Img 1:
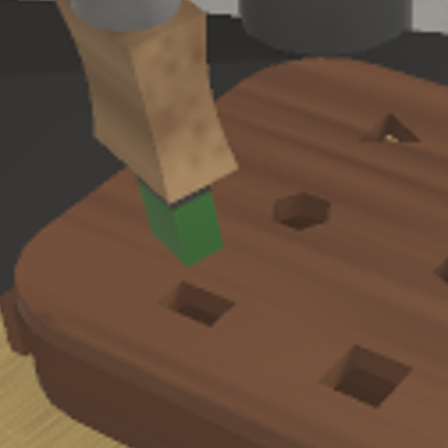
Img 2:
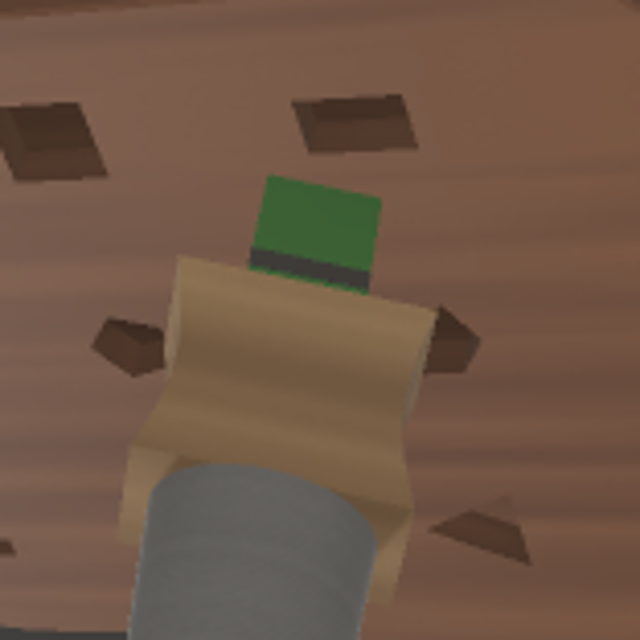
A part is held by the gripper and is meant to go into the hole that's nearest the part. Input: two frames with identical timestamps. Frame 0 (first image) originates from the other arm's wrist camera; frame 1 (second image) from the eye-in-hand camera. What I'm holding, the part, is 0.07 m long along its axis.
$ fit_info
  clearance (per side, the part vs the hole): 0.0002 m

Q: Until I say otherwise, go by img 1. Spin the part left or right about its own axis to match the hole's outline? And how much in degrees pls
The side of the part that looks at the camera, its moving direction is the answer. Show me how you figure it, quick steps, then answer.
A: Across its tip, its midline runs from [170, 251] to [205, 233]
Matched to the hole, that would run from [175, 254] to [200, 230]
So it's rolled about 22° left
So: right, 22°
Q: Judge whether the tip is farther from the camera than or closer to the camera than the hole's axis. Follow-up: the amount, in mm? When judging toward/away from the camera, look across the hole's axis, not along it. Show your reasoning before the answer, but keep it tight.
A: Img 1: tip at [188, 242], hole at [196, 303]
Img 2: tip at [319, 212], hole at [354, 125]
Let g be the gap along the axis, d the offset away from img 1's camera, and s the offset to the right in img 1
s ≈ -0.1 mm
In img 1 it looks 7.7 mm out along the axis: 0.79 g + 0.62 d = 7.7
In img 2 it looks -1.2 mm across the axis (right is positive): 0.9 d - 0.43 s = -1.2
Solving: g = 10.8 mm, d = -1.4 mm
So: closer, 1.4 mm
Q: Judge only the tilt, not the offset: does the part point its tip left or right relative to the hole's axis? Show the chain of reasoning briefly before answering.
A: Tip at [188, 242]
20 mm back along its center line: [152, 102]
If it were straight, that would be at [171, 97]
The difference has a component of 20.2 px left
At about 8.68 px/mm, that's 20.2 / 8.68 = 2.3 mm
Its back end leans asin(2.3 / 20) = 7° that way, so its tip points right
So: right
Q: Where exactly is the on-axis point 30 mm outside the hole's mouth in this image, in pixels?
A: [172, 98]
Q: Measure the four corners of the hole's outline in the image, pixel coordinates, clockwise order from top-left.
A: [155, 303], [182, 280], [236, 303], [210, 326]
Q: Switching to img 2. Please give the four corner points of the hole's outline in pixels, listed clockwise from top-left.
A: [290, 101], [402, 94], [419, 148], [309, 154]
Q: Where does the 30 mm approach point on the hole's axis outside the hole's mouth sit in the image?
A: [290, 414]
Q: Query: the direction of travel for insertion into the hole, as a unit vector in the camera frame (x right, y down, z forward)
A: [0.26, -0.61, 0.75]
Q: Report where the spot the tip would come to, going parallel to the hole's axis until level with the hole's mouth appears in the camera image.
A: [342, 115]
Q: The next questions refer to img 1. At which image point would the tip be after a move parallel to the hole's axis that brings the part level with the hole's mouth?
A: [195, 309]
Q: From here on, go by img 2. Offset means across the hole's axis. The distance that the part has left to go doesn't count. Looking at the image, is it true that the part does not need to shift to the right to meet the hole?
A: No
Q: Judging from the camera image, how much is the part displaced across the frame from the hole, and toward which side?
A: 1.2 mm toward the left
